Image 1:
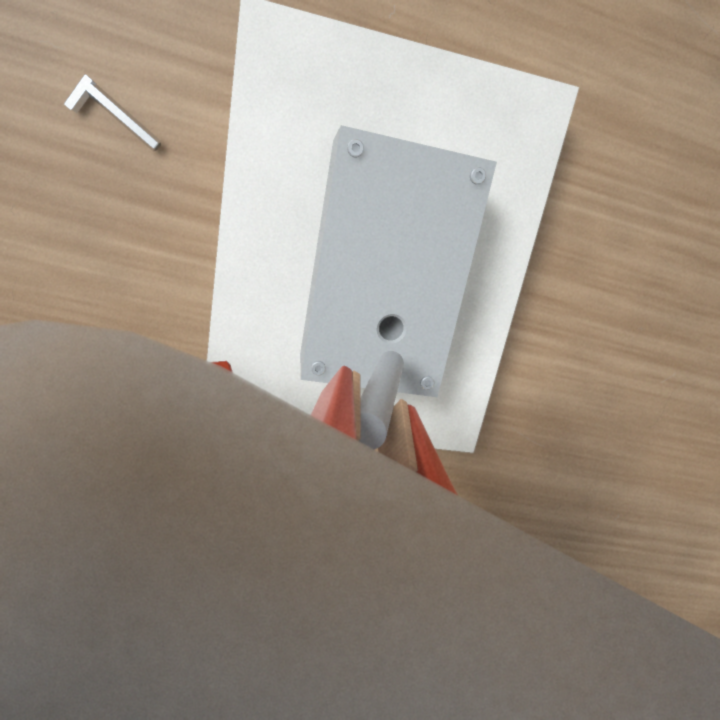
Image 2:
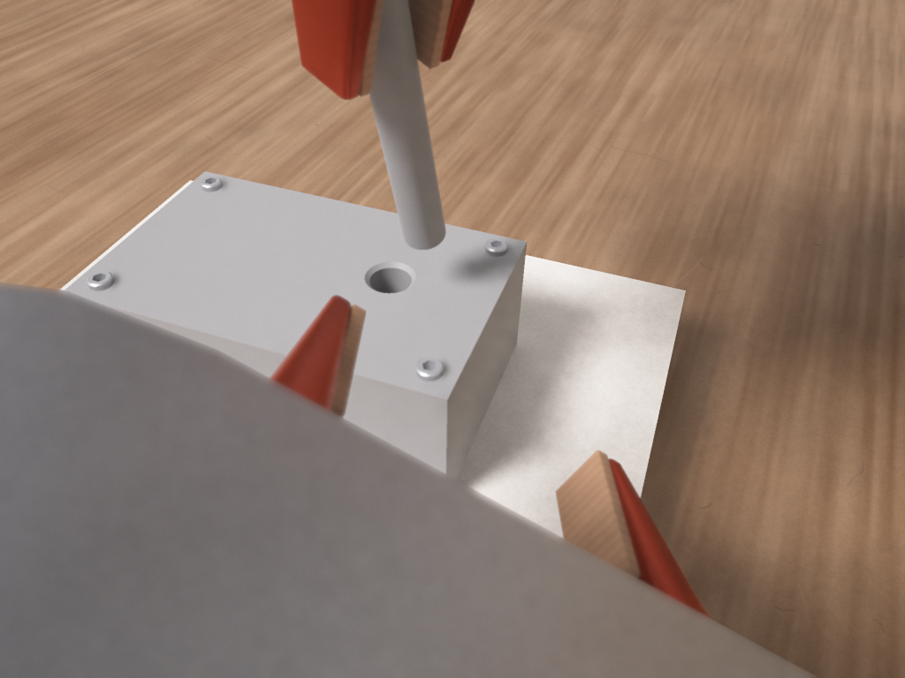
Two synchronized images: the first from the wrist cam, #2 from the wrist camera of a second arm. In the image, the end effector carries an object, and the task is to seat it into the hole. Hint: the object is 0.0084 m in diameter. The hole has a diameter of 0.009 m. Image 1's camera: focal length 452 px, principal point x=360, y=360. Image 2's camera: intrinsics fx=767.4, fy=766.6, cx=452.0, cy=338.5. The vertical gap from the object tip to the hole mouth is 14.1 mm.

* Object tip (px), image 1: x=391, y=363
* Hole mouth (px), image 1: x=391, y=329
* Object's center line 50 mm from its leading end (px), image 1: x=371, y=418
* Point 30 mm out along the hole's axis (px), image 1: x=412, y=354
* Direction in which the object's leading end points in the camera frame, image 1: [0.16, -0.24, 0.96]
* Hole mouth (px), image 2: x=390, y=277
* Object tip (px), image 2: x=424, y=233
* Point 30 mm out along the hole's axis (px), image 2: x=384, y=148
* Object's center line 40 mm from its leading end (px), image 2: x=389, y=62
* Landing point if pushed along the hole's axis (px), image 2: x=425, y=289
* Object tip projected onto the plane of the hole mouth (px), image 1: x=383, y=350

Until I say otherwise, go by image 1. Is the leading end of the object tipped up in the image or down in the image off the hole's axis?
Down

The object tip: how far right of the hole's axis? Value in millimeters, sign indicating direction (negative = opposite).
-2.8

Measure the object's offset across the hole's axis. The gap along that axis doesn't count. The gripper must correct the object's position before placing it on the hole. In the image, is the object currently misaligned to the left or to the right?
To the left

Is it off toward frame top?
No

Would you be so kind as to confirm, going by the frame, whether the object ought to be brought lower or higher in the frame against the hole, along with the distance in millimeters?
Higher, 8.0 mm

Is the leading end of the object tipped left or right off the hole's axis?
Right

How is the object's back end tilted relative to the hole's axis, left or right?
Left

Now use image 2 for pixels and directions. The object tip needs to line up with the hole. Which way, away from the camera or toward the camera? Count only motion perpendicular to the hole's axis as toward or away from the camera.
Away
